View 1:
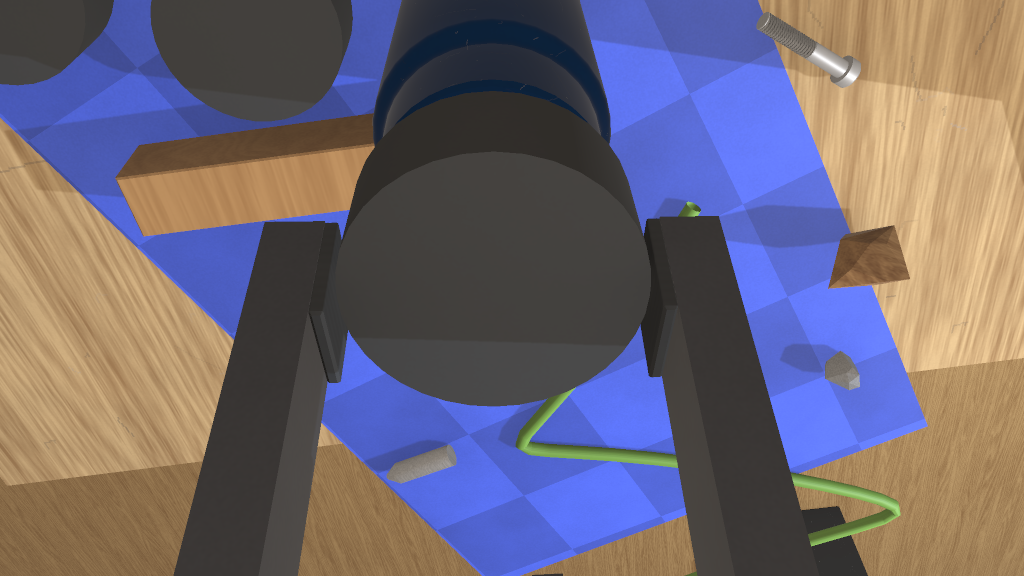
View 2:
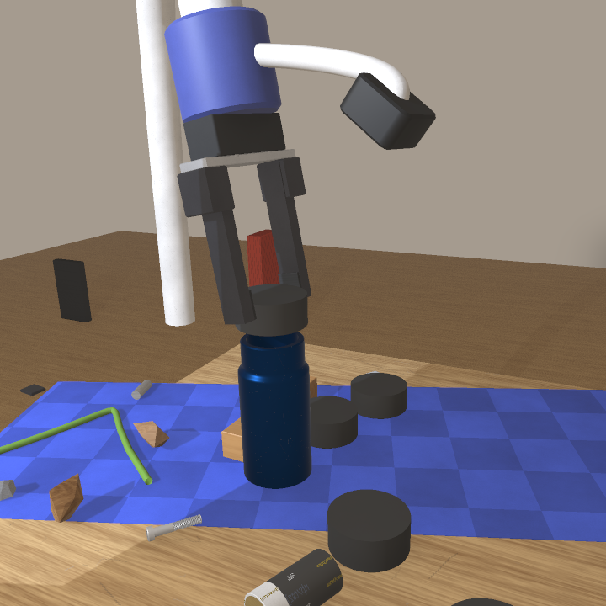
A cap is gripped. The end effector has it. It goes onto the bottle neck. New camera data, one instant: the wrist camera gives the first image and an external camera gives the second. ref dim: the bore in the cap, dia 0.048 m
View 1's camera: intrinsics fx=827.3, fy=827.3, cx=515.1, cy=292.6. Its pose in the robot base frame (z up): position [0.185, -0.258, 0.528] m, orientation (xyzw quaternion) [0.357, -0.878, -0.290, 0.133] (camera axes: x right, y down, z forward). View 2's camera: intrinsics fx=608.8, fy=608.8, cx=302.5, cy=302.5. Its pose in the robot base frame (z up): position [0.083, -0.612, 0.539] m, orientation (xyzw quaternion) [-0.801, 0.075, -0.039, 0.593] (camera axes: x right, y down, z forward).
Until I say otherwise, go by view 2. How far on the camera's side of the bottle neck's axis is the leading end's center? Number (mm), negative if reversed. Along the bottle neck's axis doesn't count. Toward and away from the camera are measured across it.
0.2
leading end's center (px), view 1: (493, 222)
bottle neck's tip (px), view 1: (492, 193)
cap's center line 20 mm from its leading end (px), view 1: (494, 284)
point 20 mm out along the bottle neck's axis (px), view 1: (493, 250)
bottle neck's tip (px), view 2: (272, 337)
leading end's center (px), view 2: (271, 323)
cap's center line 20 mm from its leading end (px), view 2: (270, 297)
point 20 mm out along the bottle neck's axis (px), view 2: (271, 311)
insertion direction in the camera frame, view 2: [0.03, 0.96, 0.29]
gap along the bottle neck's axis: 10.9 mm
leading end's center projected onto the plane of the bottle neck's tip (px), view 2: (272, 338)
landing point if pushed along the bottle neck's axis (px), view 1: (493, 192)
